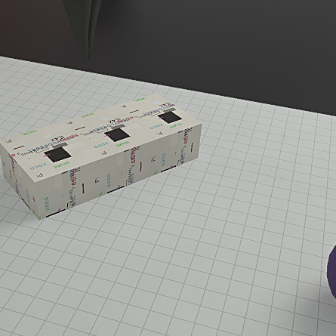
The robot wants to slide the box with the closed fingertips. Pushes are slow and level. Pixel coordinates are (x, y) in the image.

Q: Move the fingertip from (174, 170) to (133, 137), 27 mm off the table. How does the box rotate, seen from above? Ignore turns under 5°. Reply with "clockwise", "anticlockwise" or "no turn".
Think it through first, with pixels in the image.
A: In the image, it goes mostly left.
The center of mass is at (104, 149). Projected to the push's height, it's at (104, 143).
The push's line passes above the center of mass.
Pushing left, above the center of mass, turns it counterclockwise.
Answer: anticlockwise
